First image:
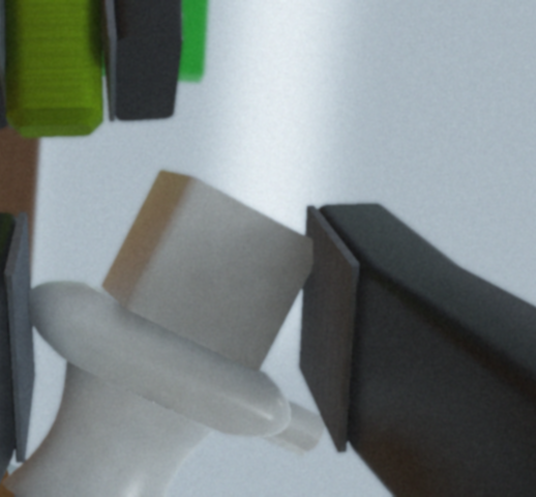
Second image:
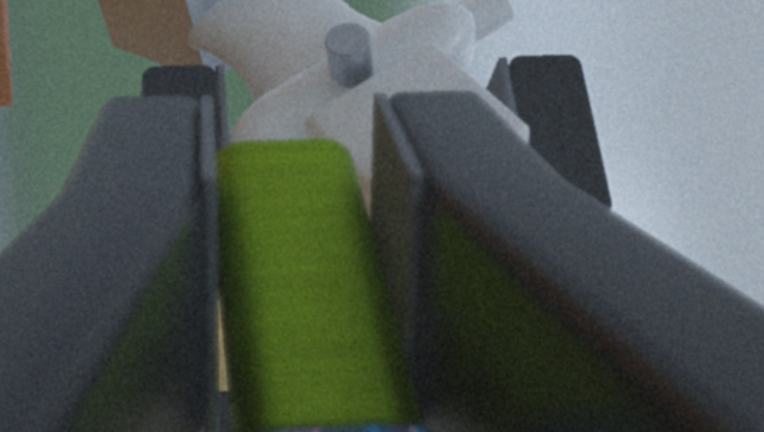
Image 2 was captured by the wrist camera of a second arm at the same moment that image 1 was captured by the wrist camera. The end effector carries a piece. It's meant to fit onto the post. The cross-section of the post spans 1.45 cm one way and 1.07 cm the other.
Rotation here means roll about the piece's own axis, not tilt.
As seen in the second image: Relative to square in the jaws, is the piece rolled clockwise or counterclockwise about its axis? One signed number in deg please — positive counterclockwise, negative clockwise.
12
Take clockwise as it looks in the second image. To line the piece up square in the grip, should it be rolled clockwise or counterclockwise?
Clockwise
